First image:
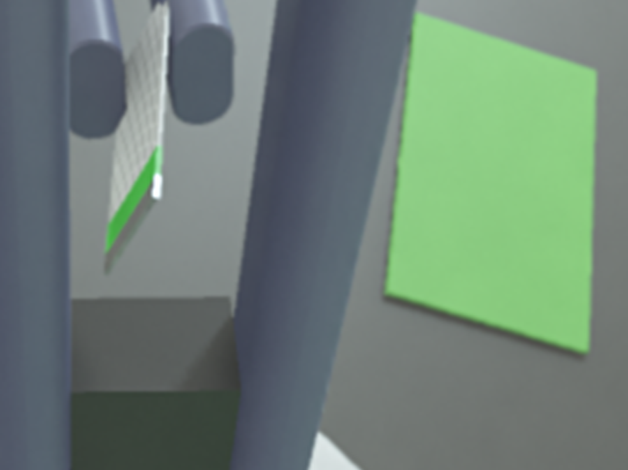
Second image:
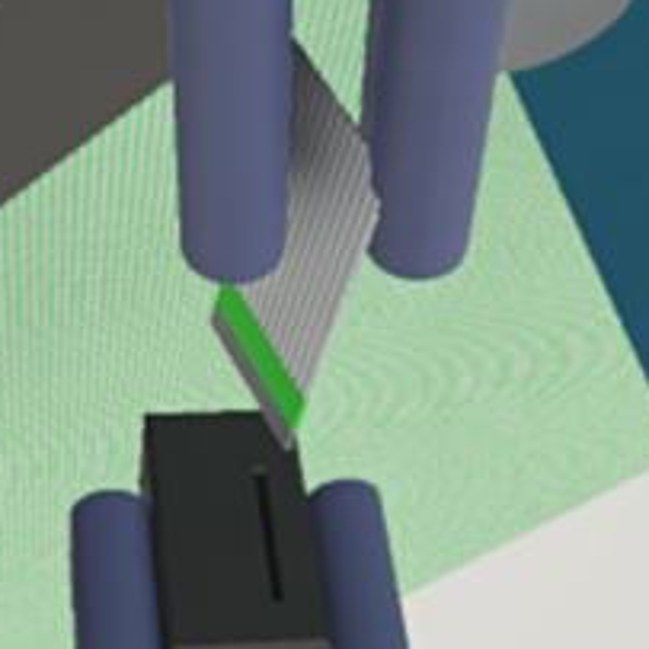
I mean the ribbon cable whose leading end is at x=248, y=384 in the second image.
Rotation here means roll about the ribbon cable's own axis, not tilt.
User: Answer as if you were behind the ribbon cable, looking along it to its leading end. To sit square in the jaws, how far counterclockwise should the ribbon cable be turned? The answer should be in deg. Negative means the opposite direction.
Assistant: -27

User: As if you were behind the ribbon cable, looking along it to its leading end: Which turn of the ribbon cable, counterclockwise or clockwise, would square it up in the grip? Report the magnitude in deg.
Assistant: 27° clockwise
